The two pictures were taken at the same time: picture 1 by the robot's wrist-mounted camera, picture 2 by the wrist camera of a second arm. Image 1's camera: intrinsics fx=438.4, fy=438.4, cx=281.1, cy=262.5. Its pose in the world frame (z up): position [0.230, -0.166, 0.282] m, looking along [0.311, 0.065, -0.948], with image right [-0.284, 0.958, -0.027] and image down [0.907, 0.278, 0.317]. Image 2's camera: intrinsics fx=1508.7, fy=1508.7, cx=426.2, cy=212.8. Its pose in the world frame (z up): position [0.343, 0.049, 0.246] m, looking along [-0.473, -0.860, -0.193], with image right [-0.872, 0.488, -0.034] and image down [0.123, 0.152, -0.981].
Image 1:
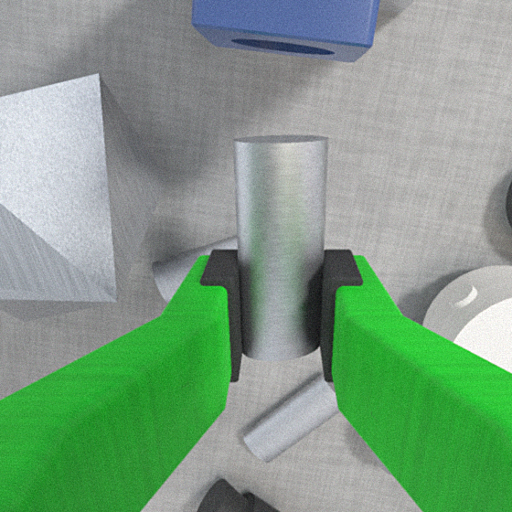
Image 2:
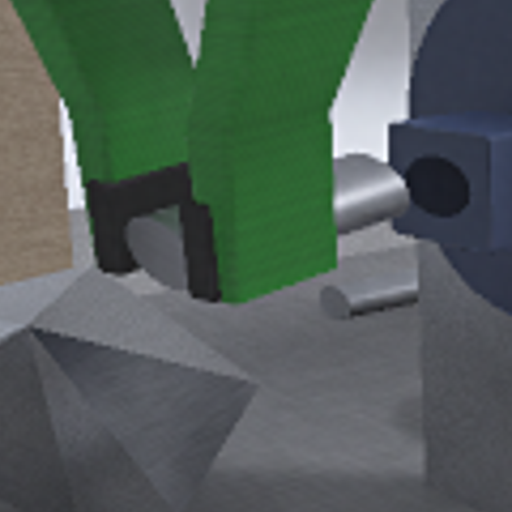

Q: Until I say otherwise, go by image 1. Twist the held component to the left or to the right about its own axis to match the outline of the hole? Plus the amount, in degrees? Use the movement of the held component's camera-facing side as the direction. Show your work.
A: Across its tip, its midline runs from (233, 140) to (327, 137)
Matched to the hole, that would run from (233, 138) to (329, 139)
So it's rolled about 15° to the right
Answer: 15 degrees left
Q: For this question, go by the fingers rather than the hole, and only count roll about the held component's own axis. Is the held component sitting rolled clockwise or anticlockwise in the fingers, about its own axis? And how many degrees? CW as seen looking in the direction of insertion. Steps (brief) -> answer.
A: Across its tip, its midline runs from (233, 140) to (327, 137)
Square in the fingers, that would run from (233, 138) to (329, 138)
So it's rolled about 13° clockwise
Answer: 13 degrees clockwise
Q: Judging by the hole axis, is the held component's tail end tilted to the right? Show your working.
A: Tip at (281, 138)
30 mm back along its center line: (281, 293)
If it were straight, that would be at (264, 298)
The difference has a component of 17.1 px to the right
At about 5.08 px/mm, that's 17.1 / 5.08 = 3.4 mm
Its tail end leans asin(3.4 / 30) = 7° that way, so its tip points to the left
Answer: yes
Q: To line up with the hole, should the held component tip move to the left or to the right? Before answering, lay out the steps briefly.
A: Tip at (281, 138), hole at (283, 47)
Gap along the axis ≈ 14.6 mm
Pushed straight in, it lands at (291, 45)
Its miss has a component of 8.3 px to the right
Scale that way ≈ 6.09 px/mm
Offset = 8.3 / 6.09 = 1.4 mm
Answer: left
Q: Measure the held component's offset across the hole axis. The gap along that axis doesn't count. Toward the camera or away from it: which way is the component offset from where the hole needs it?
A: Toward
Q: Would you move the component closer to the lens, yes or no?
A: No
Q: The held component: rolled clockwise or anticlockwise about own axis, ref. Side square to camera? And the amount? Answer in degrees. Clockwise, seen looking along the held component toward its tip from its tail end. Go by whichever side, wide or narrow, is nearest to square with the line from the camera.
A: 13 degrees clockwise
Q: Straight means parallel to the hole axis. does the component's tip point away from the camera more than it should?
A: no
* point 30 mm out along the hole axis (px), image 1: (265, 221)
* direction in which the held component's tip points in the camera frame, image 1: [0.00, -0.92, -0.40]
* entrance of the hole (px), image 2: (436, 186)
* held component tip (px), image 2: (373, 184)
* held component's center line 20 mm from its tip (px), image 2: (279, 215)
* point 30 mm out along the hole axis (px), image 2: (290, 212)
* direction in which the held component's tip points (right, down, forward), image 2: [0.69, -0.25, 0.68]
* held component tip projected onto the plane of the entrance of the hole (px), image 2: (441, 173)
